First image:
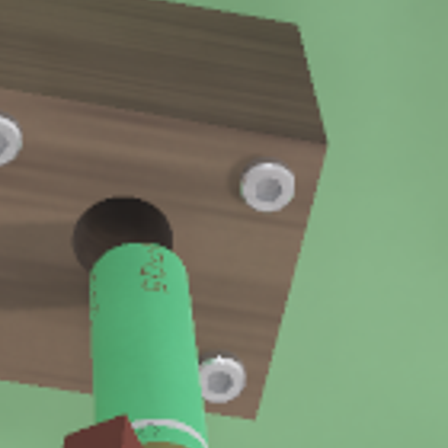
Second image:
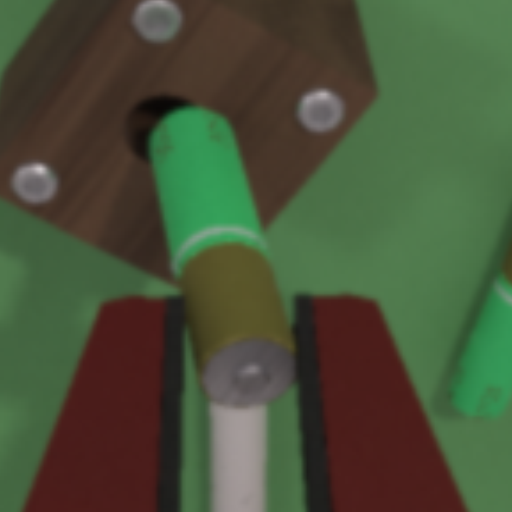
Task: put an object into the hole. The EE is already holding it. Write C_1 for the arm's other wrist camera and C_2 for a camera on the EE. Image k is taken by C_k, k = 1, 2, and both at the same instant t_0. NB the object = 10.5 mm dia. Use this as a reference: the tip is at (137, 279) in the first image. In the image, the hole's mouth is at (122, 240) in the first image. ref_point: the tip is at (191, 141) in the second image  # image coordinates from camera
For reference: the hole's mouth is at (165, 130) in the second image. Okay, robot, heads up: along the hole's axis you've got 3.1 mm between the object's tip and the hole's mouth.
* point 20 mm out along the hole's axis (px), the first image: (123, 354)
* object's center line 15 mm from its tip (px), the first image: (146, 380)
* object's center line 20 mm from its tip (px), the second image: (214, 235)
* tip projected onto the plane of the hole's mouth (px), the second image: (190, 128)
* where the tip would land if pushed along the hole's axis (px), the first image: (137, 263)
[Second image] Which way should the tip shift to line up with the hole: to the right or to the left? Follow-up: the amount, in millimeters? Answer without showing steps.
3 mm left
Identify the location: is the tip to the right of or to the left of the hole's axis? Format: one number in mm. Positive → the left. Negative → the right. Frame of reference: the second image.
-3
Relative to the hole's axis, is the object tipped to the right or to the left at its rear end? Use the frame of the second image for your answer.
right
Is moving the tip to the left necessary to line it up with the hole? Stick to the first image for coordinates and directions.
yes
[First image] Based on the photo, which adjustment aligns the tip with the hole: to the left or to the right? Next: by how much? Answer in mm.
2 mm left
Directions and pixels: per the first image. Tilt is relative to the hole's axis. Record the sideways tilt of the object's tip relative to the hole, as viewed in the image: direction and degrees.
Left, 2°
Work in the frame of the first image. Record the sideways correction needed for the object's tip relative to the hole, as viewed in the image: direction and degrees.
Right, 2°
